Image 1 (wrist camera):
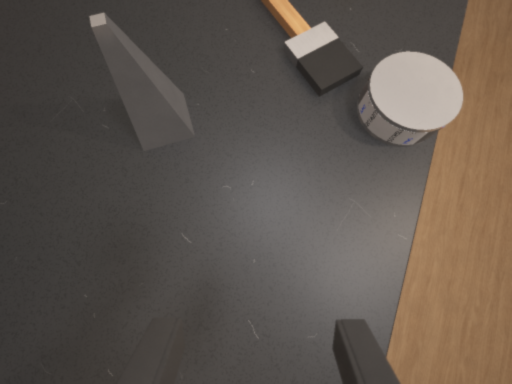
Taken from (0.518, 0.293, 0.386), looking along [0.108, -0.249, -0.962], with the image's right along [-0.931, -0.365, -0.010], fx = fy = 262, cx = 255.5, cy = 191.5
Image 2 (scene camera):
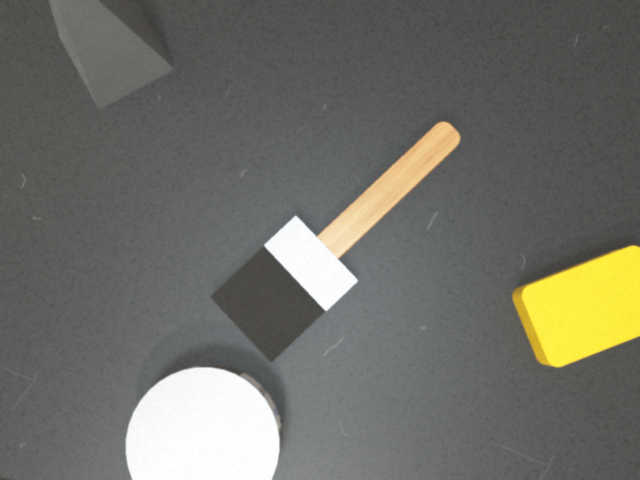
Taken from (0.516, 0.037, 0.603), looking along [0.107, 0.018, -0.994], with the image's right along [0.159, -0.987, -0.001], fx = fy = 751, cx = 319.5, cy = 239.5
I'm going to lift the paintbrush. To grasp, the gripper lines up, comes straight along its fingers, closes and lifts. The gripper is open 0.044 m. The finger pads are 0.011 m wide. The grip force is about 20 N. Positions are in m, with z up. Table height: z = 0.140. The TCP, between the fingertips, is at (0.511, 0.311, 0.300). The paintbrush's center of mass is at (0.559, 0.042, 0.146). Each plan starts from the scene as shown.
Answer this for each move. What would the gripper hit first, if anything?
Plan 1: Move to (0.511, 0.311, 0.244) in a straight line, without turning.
Nothing
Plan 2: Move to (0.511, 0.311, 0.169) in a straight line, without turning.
Nothing
